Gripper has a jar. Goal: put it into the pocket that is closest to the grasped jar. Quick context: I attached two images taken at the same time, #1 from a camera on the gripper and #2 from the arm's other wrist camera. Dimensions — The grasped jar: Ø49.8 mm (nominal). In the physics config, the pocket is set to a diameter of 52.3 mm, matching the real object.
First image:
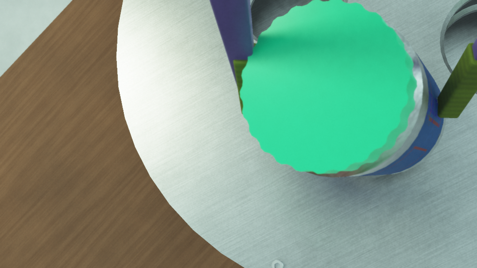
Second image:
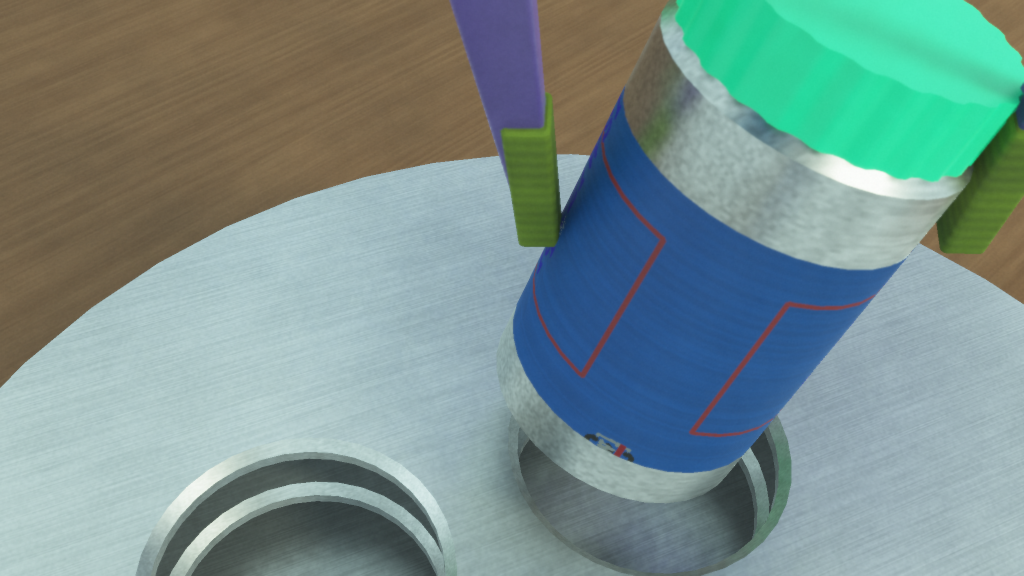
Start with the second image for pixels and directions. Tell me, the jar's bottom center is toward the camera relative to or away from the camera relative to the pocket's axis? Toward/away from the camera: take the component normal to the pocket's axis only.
away

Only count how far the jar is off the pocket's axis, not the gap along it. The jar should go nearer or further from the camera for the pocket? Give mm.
Nearer, 1 mm.

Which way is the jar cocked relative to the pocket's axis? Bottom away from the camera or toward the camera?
toward

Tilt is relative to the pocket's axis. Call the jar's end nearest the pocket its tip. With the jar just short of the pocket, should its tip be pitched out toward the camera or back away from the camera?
Back away from the camera
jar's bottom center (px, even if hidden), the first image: (383, 116)
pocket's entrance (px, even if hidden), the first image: (363, 117)
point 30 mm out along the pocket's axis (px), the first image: (365, 99)
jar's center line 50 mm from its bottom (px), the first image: (353, 102)
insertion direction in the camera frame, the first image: [0.22, 0.21, 0.95]
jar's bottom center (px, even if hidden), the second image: (616, 397)
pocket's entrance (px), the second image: (649, 444)
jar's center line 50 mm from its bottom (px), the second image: (741, 202)
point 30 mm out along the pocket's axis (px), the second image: (677, 354)
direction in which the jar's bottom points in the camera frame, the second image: [-0.33, 0.69, 0.64]
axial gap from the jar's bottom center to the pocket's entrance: 11 mm
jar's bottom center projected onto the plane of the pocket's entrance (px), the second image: (608, 428)
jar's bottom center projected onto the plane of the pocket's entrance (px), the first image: (381, 122)

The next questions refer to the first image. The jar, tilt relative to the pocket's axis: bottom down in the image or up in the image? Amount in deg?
up, 7.2 deg

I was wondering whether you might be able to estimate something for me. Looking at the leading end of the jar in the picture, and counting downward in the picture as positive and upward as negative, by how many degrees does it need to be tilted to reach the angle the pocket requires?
+7.2°
